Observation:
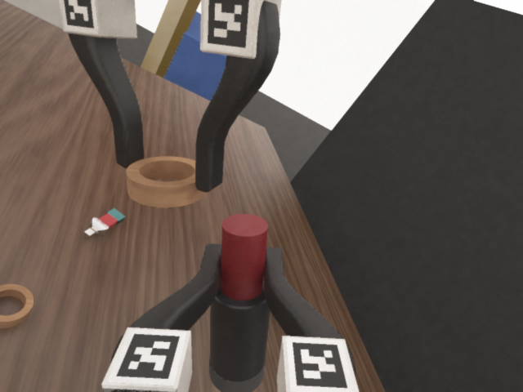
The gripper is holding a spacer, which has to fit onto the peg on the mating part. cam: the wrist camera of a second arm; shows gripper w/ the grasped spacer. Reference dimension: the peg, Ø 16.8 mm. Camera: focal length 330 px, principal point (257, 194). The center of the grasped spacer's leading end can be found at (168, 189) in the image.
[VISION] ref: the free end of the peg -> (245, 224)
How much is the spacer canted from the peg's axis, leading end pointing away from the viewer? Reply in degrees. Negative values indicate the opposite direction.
3

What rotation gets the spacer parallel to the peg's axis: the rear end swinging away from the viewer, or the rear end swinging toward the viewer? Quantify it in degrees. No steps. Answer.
3° away

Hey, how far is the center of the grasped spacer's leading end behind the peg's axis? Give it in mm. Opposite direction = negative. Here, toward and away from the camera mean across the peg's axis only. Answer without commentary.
21

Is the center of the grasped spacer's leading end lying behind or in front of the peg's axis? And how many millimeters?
21 mm behind

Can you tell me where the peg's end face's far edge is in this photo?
(242, 213)

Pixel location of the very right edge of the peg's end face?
(267, 224)

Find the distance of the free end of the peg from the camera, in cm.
12.1 cm

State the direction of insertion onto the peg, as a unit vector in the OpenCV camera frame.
[-0.06, 0.91, 0.40]

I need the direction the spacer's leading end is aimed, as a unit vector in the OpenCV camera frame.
[-0.10, 0.89, 0.45]

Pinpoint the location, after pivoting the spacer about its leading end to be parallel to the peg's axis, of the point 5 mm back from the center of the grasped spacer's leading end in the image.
(167, 178)

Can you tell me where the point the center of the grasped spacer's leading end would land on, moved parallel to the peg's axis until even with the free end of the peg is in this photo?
(168, 200)
